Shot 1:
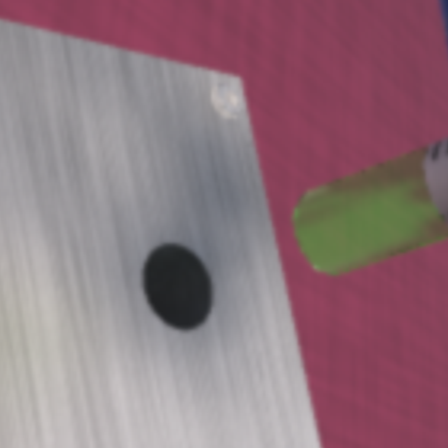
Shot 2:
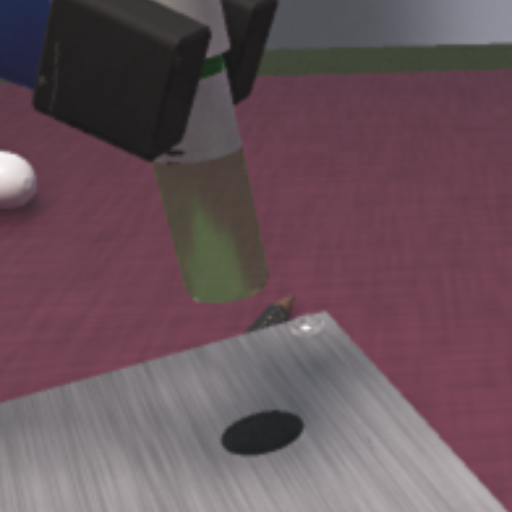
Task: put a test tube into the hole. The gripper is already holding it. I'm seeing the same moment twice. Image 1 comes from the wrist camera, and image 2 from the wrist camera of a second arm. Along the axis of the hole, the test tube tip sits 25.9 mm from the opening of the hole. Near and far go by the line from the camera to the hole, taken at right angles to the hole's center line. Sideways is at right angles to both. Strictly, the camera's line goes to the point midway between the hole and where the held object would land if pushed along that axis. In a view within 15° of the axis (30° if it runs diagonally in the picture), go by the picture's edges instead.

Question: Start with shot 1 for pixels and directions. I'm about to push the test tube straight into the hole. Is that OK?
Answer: Yes. It's lined up and straight, so slide it straight in.
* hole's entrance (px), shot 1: x=179, y=286
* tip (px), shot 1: x=320, y=233
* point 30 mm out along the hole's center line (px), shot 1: x=344, y=227
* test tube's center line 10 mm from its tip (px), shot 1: x=380, y=212
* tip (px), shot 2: x=228, y=287
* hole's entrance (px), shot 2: x=262, y=432
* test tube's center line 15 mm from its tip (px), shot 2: x=206, y=192
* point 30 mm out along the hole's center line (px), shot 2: x=222, y=263
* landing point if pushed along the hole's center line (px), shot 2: x=263, y=431
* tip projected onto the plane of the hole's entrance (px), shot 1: x=179, y=284
